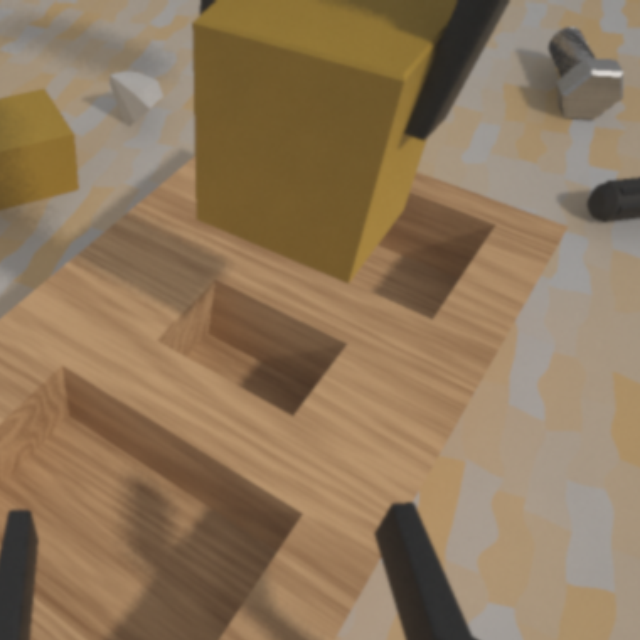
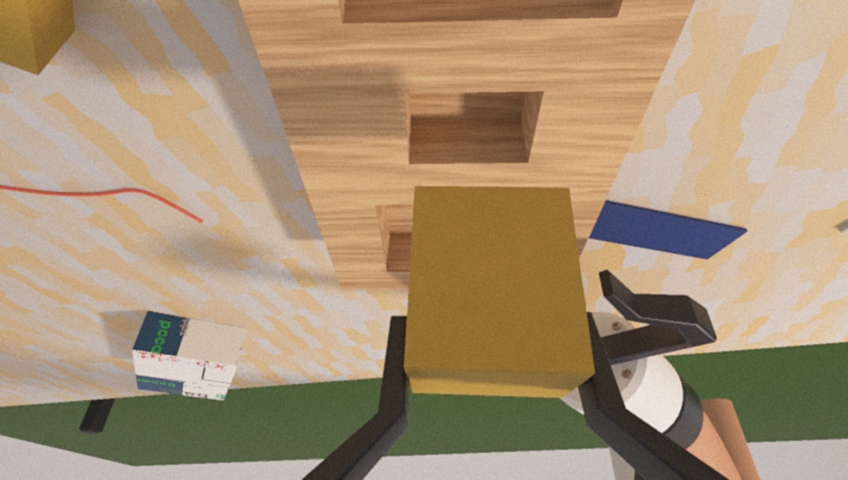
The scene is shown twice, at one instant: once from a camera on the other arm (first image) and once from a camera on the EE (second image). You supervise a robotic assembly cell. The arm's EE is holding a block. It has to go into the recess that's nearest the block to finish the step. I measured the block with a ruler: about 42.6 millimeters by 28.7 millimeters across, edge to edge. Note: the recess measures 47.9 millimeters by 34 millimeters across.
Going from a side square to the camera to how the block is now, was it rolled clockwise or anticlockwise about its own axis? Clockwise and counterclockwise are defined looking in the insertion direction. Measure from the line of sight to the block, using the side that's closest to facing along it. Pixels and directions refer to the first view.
clockwise
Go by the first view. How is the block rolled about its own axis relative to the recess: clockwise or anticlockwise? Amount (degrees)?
0°
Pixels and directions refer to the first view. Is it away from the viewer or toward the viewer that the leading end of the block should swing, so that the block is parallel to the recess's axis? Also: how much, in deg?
6° toward
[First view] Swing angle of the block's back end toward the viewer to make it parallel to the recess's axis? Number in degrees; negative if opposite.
-6
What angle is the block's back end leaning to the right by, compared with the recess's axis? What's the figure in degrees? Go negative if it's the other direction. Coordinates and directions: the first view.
-4
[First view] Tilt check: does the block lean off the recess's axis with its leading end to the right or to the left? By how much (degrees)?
4° right
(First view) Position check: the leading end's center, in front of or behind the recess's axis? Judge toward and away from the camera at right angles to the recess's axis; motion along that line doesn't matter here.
behind
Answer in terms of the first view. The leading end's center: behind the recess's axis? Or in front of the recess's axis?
behind
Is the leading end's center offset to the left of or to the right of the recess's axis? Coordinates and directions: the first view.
right
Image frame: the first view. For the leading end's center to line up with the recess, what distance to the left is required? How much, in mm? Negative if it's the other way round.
4
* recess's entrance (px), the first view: (251, 342)
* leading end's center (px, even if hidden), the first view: (297, 216)
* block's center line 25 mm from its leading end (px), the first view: (310, 130)
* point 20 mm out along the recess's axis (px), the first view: (261, 294)
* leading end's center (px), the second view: (486, 212)
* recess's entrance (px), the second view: (470, 130)
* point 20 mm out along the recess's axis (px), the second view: (473, 169)
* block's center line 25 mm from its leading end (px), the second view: (489, 288)
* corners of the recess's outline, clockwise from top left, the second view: (403, 93), (544, 91), (528, 162), (408, 164)
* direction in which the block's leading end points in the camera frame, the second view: [0.04, -0.88, 0.48]
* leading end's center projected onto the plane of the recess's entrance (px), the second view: (478, 117)
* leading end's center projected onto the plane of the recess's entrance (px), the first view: (268, 333)
